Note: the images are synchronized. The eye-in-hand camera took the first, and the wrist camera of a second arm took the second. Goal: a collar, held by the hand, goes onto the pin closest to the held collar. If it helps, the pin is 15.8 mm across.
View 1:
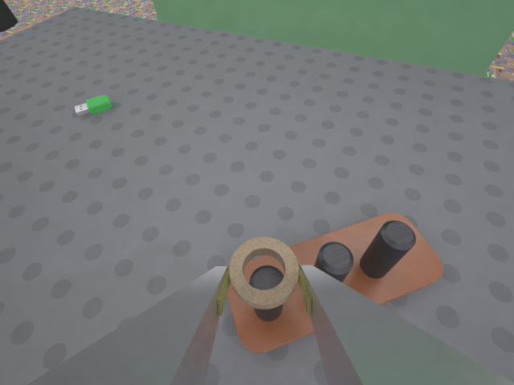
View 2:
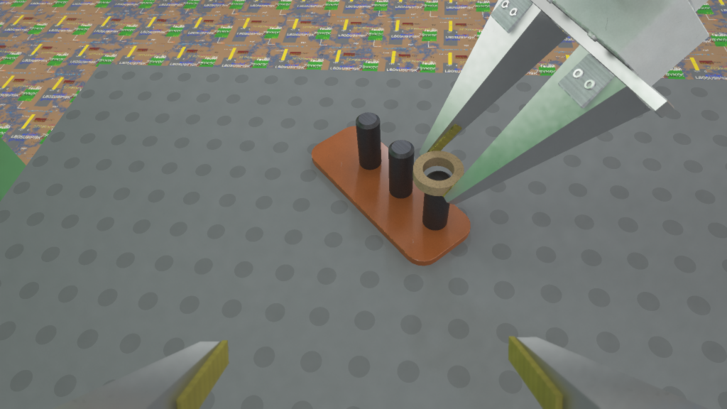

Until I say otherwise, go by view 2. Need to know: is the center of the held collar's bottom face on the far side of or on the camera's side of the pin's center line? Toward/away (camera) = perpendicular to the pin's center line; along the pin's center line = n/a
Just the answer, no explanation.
camera's side
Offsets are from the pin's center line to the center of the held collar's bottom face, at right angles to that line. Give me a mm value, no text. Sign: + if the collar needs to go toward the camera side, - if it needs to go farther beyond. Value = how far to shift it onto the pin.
-2.0
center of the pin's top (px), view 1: (267, 281)
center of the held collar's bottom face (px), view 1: (263, 274)
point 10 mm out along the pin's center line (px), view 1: (266, 273)
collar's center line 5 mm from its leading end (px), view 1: (263, 269)
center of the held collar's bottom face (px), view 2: (437, 177)
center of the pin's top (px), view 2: (439, 178)
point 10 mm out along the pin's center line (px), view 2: (440, 167)
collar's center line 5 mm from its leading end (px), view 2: (438, 171)
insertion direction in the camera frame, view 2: [0.06, 0.61, 0.79]
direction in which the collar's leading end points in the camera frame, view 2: [0.07, 0.62, 0.78]
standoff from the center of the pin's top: 3.5 mm
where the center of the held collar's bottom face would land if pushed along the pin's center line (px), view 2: (437, 181)
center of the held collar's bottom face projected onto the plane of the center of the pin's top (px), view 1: (264, 277)
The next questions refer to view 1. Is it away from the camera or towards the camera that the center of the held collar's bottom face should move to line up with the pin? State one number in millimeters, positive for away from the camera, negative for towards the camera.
-1.8
